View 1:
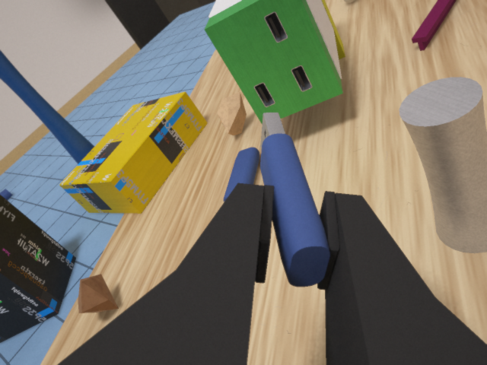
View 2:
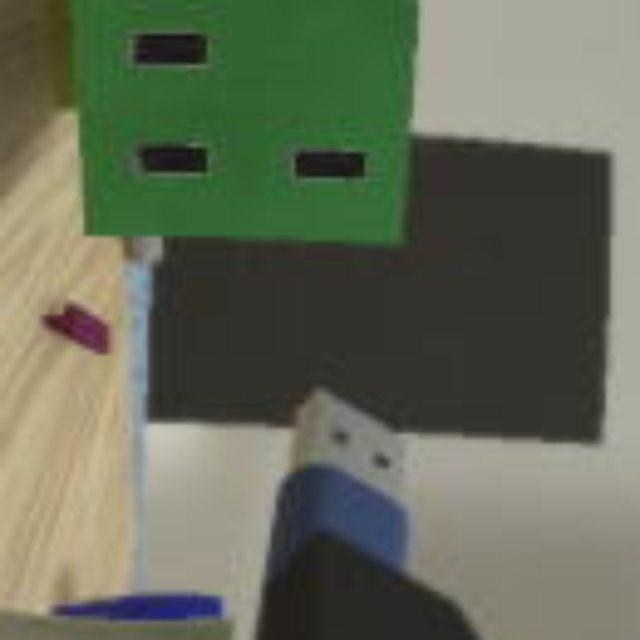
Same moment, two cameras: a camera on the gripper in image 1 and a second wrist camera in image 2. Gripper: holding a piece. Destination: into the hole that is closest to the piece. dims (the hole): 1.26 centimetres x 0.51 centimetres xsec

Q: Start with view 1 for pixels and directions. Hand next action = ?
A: Tilt the piece's tail end 12 deg left, pivoting on its tip. Roll it 32 deg counterclockwise, as seen from its tail end. Shift the piece 0.13 cm left and 0.09 cm to the far side. Then guide it straight in.

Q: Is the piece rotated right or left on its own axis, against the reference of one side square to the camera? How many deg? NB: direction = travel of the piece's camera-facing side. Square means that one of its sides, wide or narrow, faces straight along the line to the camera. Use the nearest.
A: right, 18 deg
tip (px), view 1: [269, 129]
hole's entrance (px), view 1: [276, 27]
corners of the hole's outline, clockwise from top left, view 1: [264, 17], [274, 12], [287, 37], [277, 42]
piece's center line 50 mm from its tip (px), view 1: [307, 265]
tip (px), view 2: [351, 424]
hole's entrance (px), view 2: [329, 164]
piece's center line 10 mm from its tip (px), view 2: [345, 490]
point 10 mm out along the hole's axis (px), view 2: [331, 183]
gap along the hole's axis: 8.32 cm
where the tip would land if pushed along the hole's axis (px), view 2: [329, 172]
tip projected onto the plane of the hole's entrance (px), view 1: [279, 25]
